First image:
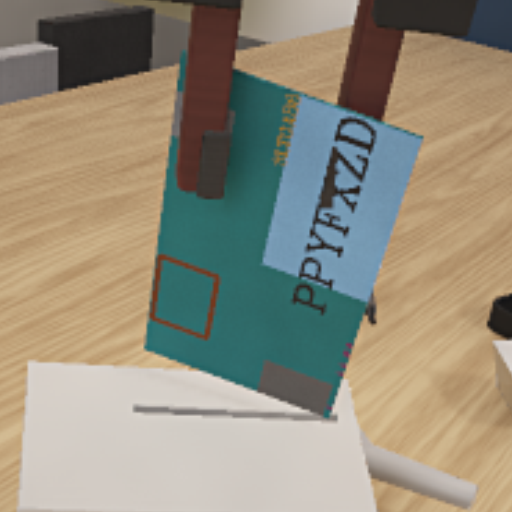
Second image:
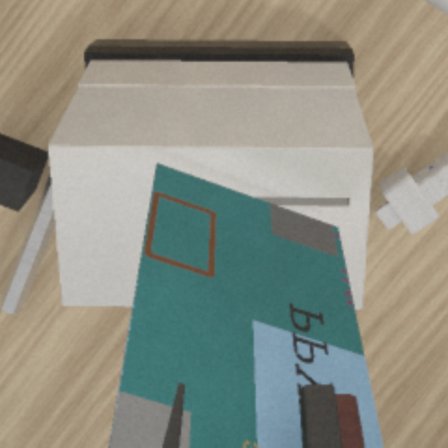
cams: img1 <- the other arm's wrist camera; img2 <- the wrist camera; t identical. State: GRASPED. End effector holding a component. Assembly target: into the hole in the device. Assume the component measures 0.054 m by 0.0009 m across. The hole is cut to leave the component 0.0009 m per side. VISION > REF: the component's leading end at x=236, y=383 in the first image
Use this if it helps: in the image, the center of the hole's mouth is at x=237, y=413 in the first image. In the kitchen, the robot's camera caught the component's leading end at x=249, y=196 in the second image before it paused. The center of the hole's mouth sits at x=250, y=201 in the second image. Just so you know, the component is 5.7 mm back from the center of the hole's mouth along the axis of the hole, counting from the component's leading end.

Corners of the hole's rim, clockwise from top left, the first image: x=134, y=405, x=336, y=414, x=337, y=421, x=134, y=411
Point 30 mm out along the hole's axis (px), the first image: x=253, y=325
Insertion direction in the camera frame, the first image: [-0.16, 0.66, 0.73]
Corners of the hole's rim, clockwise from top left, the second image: x=152, y=196, x=349, y=198, x=349, y=206, x=152, y=204
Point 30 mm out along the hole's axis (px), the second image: x=251, y=276
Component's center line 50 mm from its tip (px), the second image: x=254, y=356
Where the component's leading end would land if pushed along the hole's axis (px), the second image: x=249, y=184
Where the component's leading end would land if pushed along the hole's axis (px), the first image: x=233, y=399

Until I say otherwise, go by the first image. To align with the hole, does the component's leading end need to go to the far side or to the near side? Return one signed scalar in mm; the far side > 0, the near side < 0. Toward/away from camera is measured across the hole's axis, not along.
-5.5

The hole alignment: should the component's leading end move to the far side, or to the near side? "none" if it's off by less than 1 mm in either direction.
Near side

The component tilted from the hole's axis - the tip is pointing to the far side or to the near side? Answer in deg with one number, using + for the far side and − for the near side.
4

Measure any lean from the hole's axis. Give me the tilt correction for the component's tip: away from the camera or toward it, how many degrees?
Toward the camera, 4°

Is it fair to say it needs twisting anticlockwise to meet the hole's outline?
Yes

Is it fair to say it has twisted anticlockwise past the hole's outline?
No

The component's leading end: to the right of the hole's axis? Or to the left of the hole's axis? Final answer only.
Left

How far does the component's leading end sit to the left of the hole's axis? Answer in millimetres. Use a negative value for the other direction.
1.7

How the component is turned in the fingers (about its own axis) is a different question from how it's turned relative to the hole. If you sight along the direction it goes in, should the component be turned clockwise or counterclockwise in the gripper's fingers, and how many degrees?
Counterclockwise, 24 degrees

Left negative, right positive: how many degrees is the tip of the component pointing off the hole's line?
-2°

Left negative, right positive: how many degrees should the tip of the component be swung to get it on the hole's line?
2°

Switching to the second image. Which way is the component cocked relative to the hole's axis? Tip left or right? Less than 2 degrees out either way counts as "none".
none

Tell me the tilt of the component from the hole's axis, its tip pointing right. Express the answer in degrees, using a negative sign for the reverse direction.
-1
